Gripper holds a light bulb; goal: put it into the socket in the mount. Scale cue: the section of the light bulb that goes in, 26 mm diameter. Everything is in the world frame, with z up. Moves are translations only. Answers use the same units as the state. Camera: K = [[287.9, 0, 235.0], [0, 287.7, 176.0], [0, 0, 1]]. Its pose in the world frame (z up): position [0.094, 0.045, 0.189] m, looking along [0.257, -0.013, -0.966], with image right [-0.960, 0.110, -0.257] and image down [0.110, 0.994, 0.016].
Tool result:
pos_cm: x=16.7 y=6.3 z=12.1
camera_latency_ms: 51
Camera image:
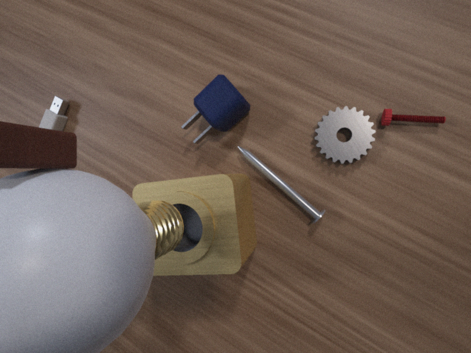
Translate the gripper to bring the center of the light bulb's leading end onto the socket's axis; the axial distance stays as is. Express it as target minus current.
x=0.0 y=0.5 z=0.0
